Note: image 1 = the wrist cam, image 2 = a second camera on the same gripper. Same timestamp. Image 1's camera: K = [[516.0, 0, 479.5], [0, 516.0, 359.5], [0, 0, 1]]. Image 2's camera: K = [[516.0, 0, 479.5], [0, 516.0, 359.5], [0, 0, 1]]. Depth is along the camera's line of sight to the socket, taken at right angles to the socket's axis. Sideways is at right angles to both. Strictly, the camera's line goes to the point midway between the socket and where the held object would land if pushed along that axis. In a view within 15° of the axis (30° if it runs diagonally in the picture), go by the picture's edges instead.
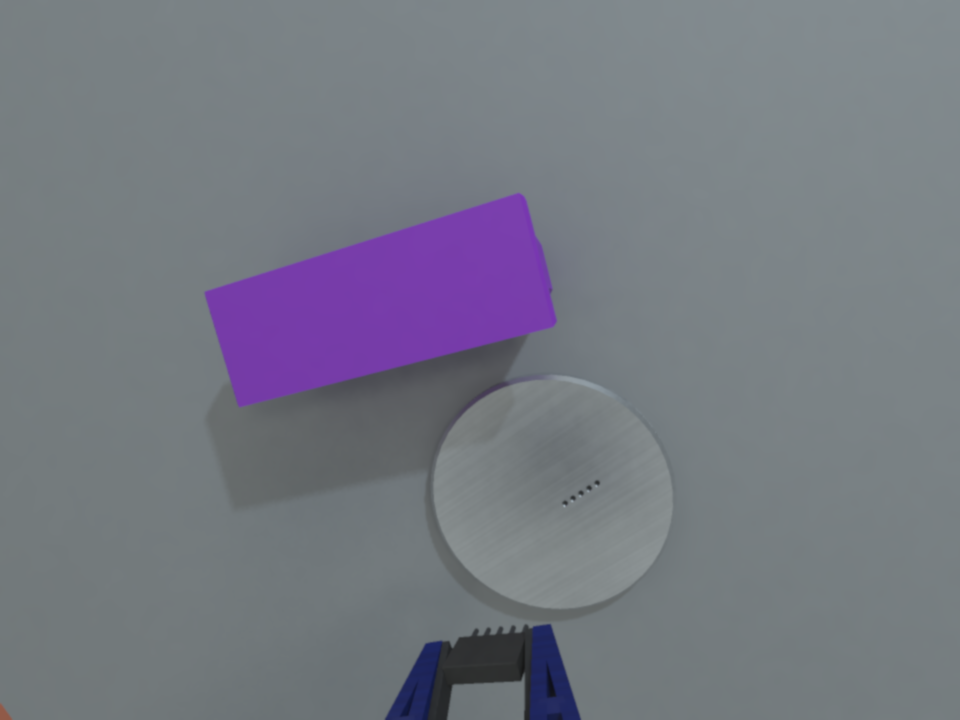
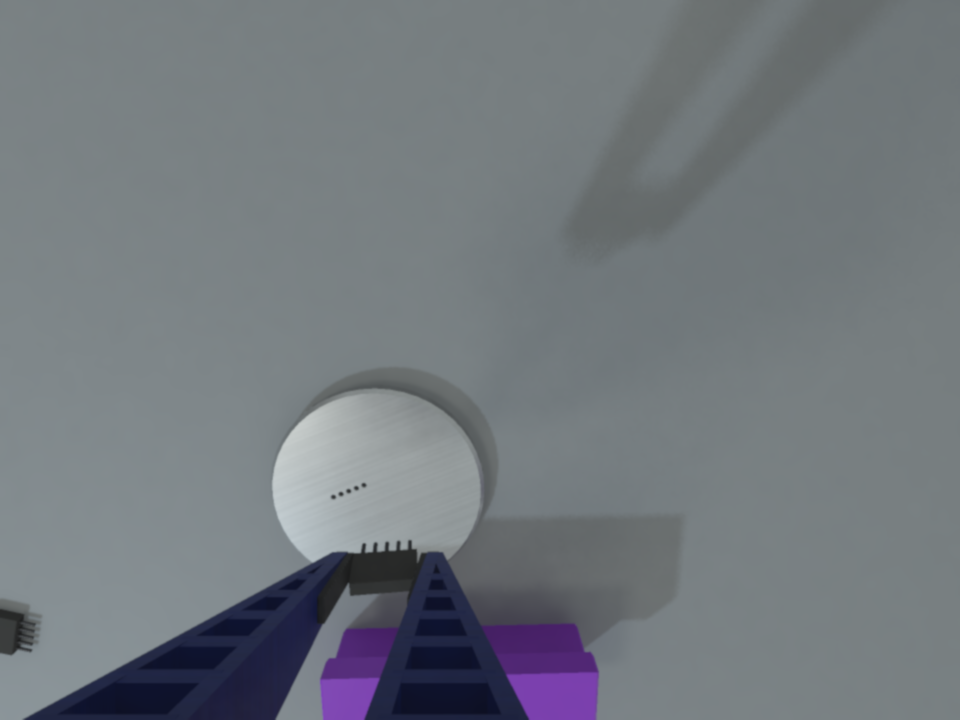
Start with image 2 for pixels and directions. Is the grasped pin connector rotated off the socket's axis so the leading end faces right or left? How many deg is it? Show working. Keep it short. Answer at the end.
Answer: Leading end at [387, 543]
10 mm back along its center line: [385, 564]
If it were straight, that would be at [382, 562]
The difference has a component of 3.9 px right
At about 3.43 px/mm, that's 3.9 / 3.43 = 1.1 mm
Its back end leans asin(1.1 / 10) = 6° that way, so its leading end points left
Answer: 6° left
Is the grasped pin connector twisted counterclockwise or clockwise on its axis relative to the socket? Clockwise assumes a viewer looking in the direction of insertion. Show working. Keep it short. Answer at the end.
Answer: Across its leading end, its midline runs from [361, 544] to [412, 541]
Matched to the socket, that would run from [364, 552] to [410, 533]
So it's rolled about 22° clockwise
Answer: Clockwise
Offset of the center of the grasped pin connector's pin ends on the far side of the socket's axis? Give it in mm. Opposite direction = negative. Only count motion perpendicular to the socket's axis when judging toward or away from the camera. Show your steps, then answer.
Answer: Image 2: leading end at [387, 543], socket at [348, 491]
Image 1: leading end at [501, 628], socket at [581, 493]
Let g be the gap along the axis, d the offset away from image 2's camera, and s the offset to the right in image 2
s ≈ 19.2 mm
In image 2 it looks 9.7 mm out along the axis: 0.48 g + 0.87 d - 0.08 s = 9.7
In image 1 it looks 35.3 mm out along the axis: 0.36 g - 0.92 d - 0.14 s = 35.3
Solving: g = 57.5 mm, d = -18.8 mm
Answer: -18.8
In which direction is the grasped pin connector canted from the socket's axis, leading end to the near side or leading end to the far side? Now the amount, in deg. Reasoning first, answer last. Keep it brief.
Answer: Leading end at [387, 543]
10 mm back along its center line: [385, 564]
If it were straight, that would be at [382, 562]
The difference has a component of 1.6 px to the far side
At about 3.09 px/mm, that's 1.6 / 3.09 = 0.5 mm
Its back end leans asin(0.5 / 10) = 3° that way, so its leading end points to the near side
Answer: 3° to the near side
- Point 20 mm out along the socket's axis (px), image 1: [581, 516]
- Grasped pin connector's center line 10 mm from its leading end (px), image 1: [491, 651]
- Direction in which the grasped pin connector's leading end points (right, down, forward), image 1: [0.29, -0.05, 0.96]
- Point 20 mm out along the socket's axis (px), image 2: [337, 515]
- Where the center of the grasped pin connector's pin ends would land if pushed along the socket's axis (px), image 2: [406, 466]
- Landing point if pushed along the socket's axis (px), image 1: [522, 533]
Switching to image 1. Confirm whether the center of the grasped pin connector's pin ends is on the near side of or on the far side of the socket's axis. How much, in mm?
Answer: 18.7 mm to the far side
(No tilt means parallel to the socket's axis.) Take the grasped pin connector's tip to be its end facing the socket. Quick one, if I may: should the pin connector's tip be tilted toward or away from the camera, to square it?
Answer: Toward
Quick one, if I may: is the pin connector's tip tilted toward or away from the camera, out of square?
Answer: Away
